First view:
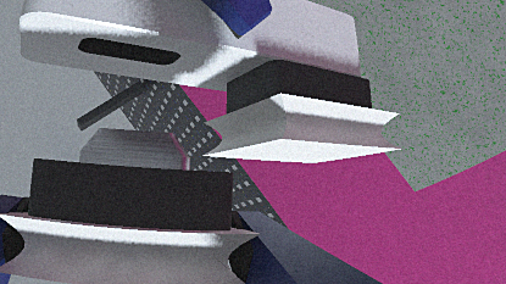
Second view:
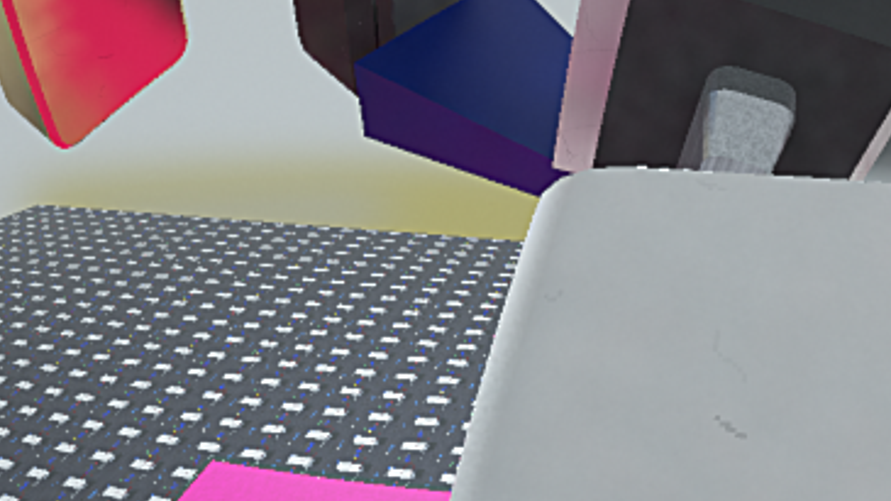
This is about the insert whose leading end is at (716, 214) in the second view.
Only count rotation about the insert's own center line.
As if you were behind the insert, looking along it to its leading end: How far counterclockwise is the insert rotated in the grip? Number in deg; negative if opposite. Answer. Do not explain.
2

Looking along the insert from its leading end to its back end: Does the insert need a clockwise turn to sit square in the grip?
no
